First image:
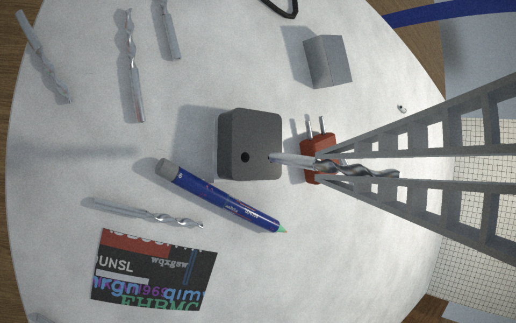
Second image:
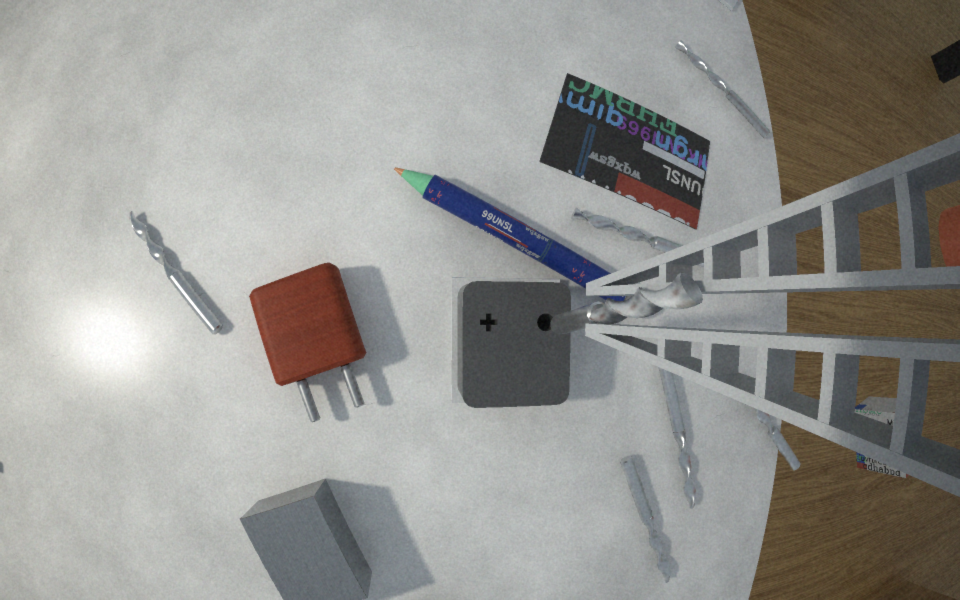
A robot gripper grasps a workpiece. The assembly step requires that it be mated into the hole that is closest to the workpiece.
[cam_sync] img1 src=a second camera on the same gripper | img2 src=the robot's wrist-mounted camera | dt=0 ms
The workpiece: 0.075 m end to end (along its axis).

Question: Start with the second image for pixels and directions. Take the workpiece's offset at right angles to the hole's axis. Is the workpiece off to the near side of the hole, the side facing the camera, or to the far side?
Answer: near

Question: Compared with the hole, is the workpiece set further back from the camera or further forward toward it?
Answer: Further forward

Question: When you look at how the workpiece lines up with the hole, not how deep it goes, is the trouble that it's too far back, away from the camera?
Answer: No

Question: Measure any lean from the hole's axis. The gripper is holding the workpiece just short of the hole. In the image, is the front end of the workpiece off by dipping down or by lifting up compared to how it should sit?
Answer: down

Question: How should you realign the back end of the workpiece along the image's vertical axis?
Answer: Tilt it down

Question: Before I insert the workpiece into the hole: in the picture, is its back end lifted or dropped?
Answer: Lifted
